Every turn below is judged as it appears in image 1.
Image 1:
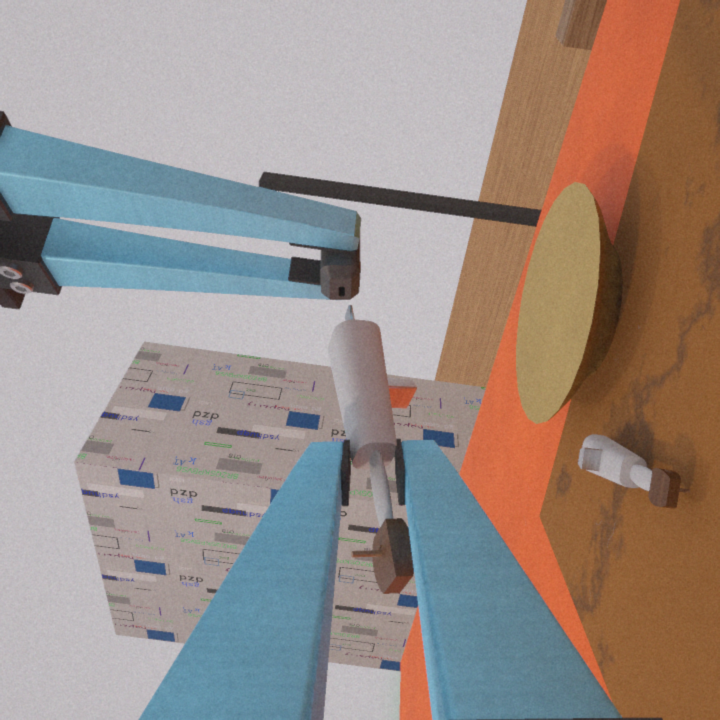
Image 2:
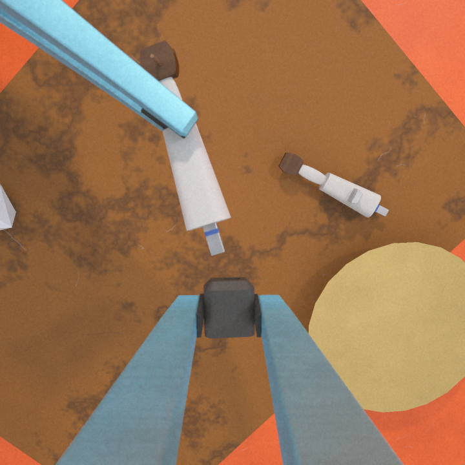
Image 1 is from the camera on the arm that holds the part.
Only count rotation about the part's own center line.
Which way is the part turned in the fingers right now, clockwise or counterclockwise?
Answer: Clockwise

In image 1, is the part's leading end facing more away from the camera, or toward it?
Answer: Away

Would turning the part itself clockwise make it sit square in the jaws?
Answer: No
